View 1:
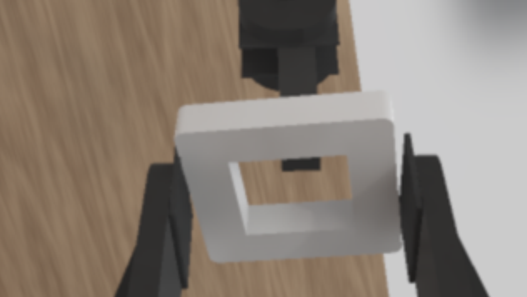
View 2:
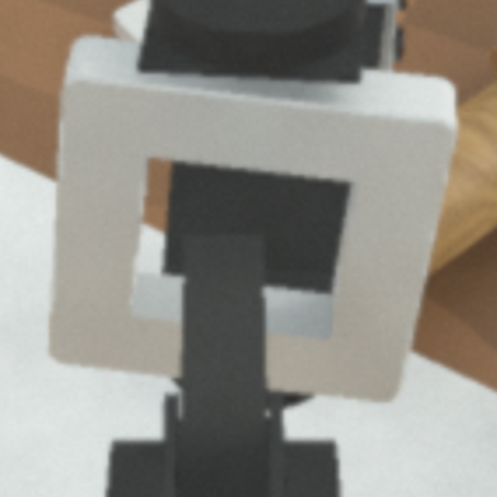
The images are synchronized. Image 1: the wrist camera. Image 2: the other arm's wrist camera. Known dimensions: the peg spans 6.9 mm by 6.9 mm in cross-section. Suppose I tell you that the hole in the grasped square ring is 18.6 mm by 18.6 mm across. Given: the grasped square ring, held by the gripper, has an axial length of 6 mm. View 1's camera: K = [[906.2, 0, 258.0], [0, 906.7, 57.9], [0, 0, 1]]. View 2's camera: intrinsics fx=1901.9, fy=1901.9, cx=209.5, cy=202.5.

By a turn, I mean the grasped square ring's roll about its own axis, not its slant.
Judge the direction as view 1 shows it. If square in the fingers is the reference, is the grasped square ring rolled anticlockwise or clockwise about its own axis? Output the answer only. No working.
anticlockwise
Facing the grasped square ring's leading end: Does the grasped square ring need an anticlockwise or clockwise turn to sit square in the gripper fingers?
anticlockwise
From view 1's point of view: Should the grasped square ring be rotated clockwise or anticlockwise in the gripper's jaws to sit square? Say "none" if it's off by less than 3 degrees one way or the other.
clockwise
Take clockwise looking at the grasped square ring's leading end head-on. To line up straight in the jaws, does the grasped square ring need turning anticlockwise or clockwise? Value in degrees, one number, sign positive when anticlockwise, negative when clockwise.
+5
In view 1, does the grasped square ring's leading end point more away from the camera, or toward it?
away
